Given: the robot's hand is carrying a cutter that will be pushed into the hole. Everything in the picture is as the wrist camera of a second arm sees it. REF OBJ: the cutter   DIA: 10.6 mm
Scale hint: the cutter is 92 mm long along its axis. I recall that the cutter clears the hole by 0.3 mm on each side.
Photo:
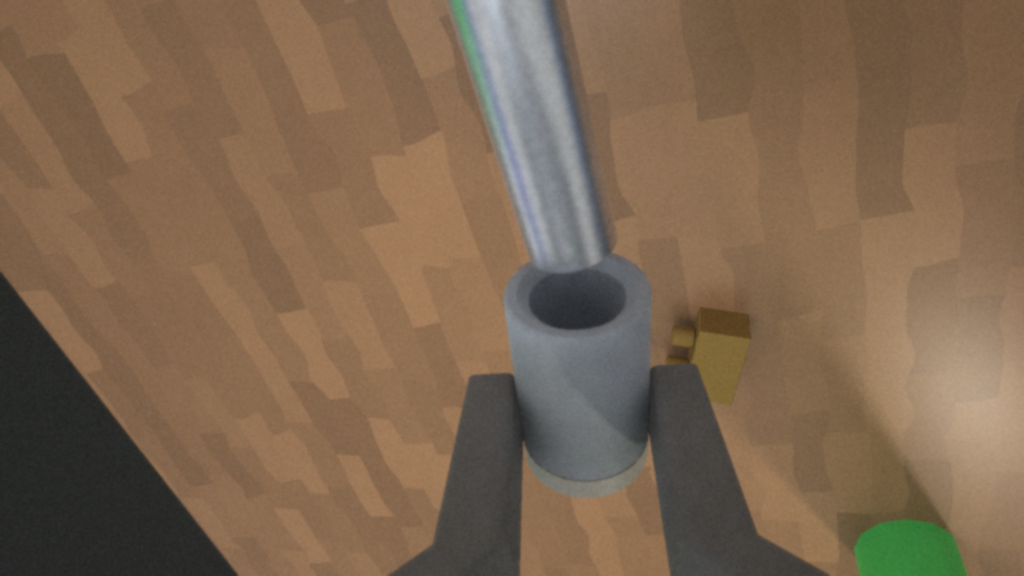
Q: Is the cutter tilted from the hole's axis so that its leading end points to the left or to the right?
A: right
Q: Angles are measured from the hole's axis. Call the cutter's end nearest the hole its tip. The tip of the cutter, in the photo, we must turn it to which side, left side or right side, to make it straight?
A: left
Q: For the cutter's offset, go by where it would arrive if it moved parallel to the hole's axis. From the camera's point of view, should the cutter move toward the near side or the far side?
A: Toward the near side.
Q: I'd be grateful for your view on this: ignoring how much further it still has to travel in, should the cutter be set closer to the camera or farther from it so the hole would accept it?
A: closer
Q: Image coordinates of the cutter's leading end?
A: [574, 250]
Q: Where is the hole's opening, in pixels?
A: [576, 289]
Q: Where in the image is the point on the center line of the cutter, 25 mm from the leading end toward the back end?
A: [517, 44]
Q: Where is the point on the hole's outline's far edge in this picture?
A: [574, 259]
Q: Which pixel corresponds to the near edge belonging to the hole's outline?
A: [578, 321]
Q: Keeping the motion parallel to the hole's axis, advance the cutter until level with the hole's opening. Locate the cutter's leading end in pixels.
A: [575, 268]
